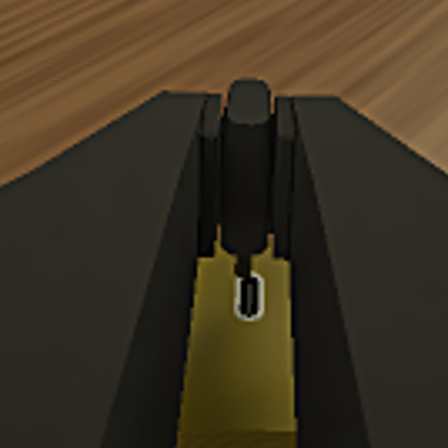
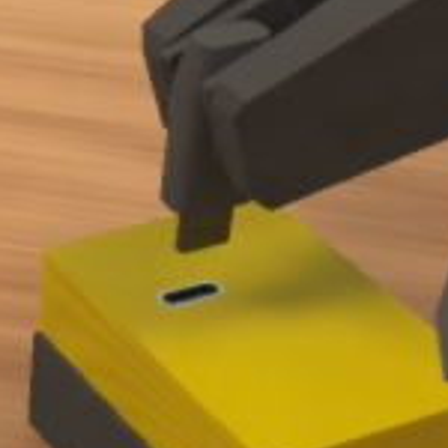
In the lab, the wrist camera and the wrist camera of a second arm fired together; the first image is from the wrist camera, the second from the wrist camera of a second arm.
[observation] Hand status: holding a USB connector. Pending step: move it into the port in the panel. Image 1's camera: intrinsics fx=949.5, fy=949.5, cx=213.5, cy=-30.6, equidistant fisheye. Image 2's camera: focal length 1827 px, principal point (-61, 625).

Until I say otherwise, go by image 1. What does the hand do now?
Move the USB connector 1 mm right. Then guide it straight in.
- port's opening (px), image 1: (249, 296)
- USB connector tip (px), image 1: (243, 259)
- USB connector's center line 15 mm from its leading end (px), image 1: (246, 185)
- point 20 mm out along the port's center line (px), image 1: (253, 203)
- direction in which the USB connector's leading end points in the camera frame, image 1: [0.00, 0.88, 0.48]
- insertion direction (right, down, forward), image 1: [0.00, 0.88, 0.48]
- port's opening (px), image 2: (190, 293)
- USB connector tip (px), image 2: (201, 244)
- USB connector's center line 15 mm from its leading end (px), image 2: (215, 143)
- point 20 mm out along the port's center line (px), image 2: (207, 162)
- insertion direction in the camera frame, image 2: [-0.02, 0.73, 0.68]
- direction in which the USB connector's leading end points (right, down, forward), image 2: [-0.02, 0.73, 0.68]
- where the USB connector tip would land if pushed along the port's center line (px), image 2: (194, 297)
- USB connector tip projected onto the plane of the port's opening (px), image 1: (242, 295)
